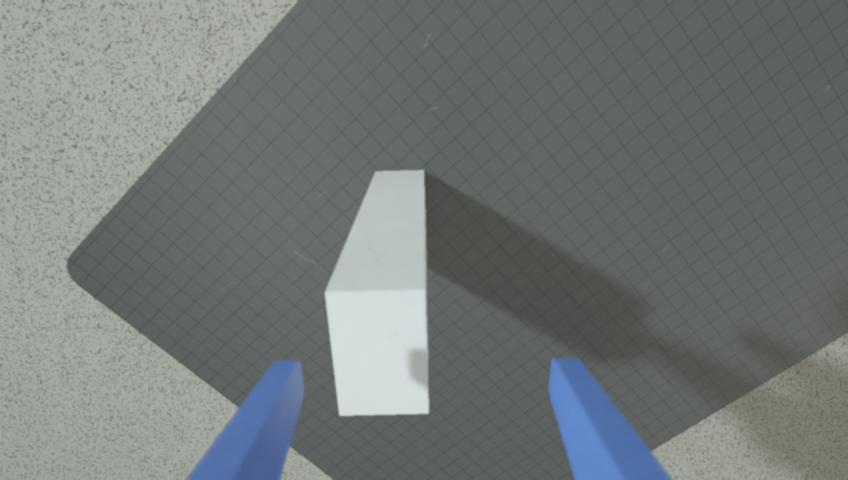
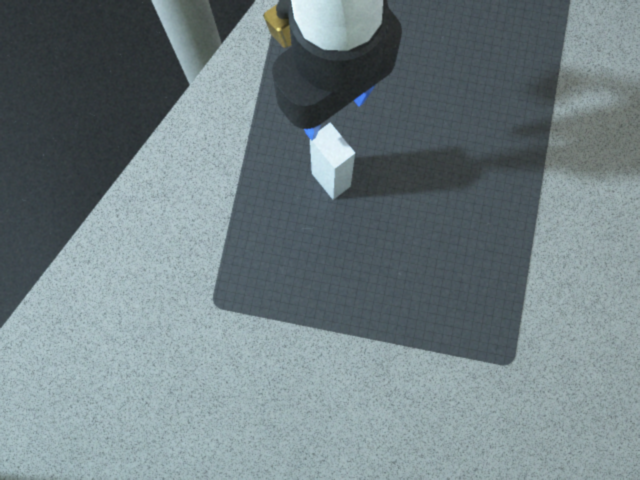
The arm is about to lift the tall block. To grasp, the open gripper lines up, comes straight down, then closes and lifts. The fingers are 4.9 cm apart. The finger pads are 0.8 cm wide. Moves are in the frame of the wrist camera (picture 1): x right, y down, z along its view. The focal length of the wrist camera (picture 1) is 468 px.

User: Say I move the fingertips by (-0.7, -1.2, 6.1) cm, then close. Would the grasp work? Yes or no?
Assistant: Yes

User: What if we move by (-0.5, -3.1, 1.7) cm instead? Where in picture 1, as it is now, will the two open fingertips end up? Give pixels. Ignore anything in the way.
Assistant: (300, 220) and (510, 218)

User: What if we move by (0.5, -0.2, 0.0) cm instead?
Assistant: (325, 363) and (573, 361)

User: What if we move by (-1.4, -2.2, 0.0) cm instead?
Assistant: (232, 266) and (480, 264)

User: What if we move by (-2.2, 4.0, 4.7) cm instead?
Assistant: (271, 464) and (435, 463)

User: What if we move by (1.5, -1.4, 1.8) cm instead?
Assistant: (386, 295) and (594, 294)

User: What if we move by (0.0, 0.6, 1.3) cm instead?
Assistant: (317, 386) and (534, 384)
